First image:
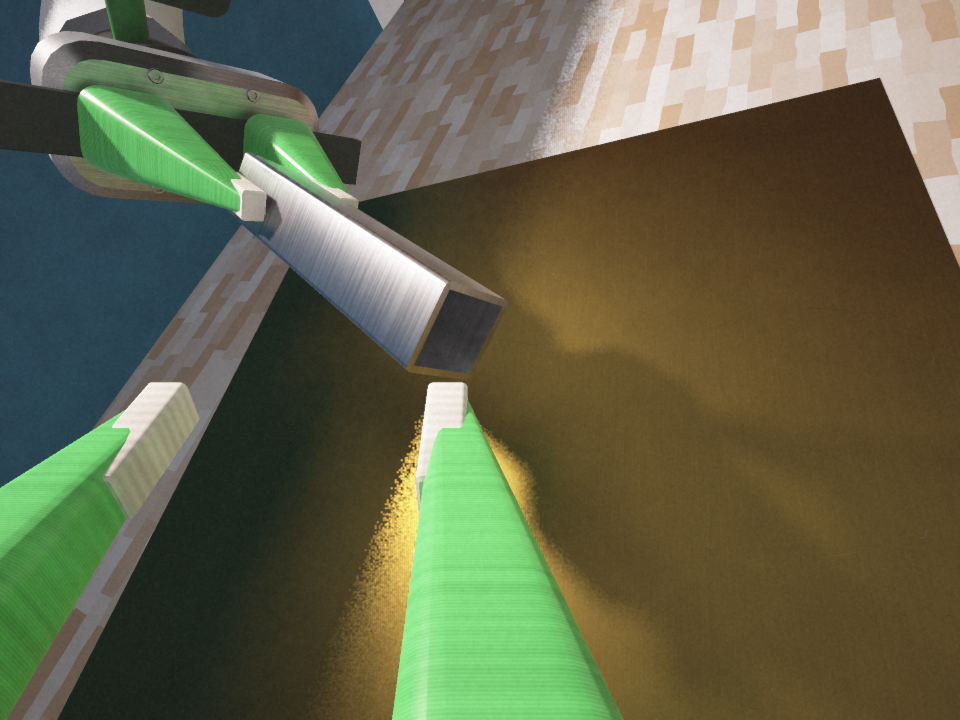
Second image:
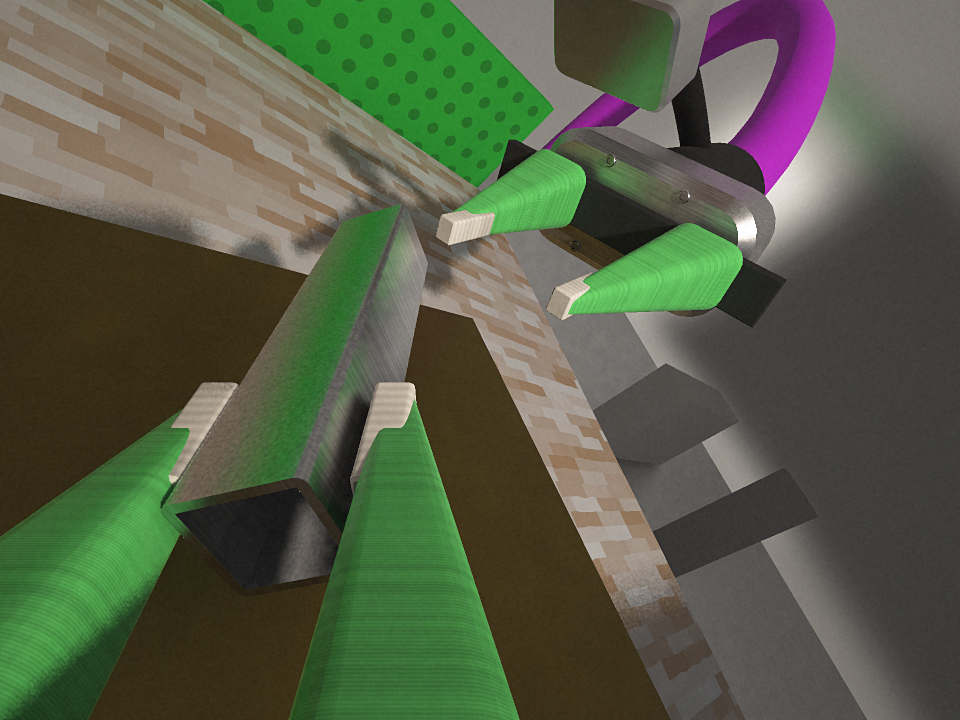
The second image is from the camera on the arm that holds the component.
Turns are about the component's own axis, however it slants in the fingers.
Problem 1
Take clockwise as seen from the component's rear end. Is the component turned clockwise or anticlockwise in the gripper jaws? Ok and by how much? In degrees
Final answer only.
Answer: anticlockwise, 16°
